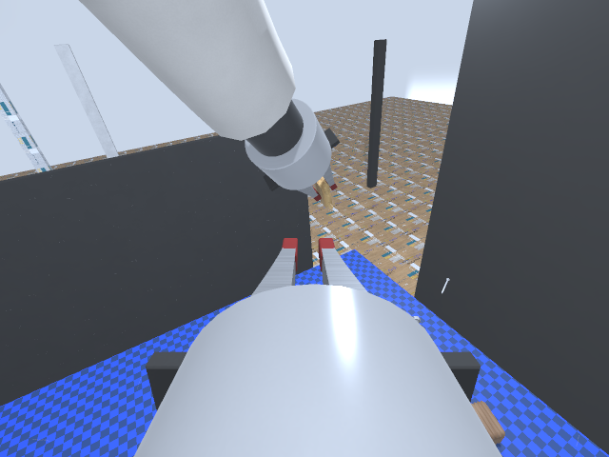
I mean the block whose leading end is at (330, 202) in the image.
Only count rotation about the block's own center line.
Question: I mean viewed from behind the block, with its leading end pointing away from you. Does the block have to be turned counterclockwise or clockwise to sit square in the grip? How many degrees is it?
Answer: clockwise, 16°
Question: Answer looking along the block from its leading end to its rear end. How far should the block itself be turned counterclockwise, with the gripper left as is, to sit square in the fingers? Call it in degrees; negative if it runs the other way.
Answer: 16
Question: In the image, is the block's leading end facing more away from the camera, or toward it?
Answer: toward
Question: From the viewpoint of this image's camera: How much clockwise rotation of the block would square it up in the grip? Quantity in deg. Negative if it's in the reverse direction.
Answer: -16
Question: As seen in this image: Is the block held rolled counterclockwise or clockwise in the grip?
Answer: clockwise
